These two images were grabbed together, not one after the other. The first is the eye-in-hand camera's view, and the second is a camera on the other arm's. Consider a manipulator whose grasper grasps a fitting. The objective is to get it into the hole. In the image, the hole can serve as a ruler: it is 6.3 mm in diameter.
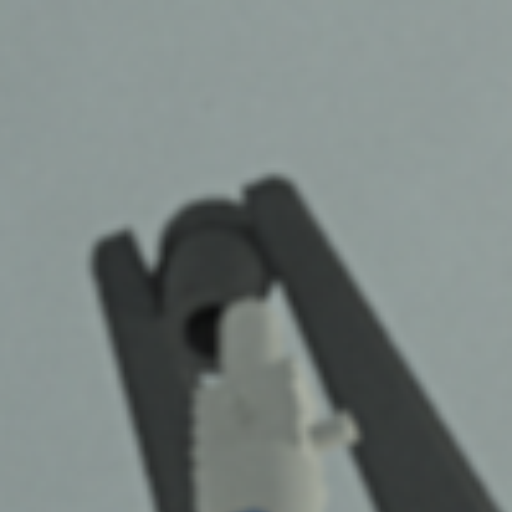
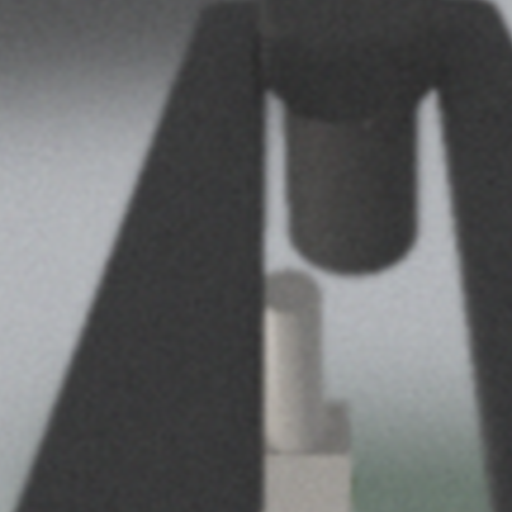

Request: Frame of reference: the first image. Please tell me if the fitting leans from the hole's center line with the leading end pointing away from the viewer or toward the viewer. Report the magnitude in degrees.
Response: 3.8 deg toward
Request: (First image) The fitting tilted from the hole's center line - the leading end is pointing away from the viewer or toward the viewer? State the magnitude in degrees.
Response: 3.8 deg toward
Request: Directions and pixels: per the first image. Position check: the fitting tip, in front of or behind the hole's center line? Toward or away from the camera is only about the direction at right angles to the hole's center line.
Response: In front
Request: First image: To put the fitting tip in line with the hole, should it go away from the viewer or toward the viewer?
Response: Away
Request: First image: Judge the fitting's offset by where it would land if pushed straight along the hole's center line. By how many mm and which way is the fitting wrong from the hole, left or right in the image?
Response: 3.8 mm right
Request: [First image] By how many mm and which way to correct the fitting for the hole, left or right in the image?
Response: 3.8 mm left
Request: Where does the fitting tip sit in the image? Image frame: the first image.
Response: (251, 324)
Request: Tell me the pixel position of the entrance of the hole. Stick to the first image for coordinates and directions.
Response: (212, 331)
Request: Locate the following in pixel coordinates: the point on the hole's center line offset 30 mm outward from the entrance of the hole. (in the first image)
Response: (206, 461)
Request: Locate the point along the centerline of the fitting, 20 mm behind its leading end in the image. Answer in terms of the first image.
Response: (256, 424)
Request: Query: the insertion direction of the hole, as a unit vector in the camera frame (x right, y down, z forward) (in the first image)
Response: [0.00, -0.32, 0.95]
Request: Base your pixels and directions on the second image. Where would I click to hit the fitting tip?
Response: (288, 290)
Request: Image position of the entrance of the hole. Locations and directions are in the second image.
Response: (352, 230)
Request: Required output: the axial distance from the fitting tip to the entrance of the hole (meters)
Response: 0.0094
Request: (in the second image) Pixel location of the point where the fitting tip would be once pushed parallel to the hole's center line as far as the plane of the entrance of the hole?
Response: (285, 205)
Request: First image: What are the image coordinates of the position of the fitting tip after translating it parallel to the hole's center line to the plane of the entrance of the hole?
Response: (251, 289)
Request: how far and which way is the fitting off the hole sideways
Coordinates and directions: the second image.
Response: 5.3 mm left
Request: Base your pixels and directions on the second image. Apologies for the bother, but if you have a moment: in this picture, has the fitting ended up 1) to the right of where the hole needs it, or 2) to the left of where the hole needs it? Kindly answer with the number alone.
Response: 2
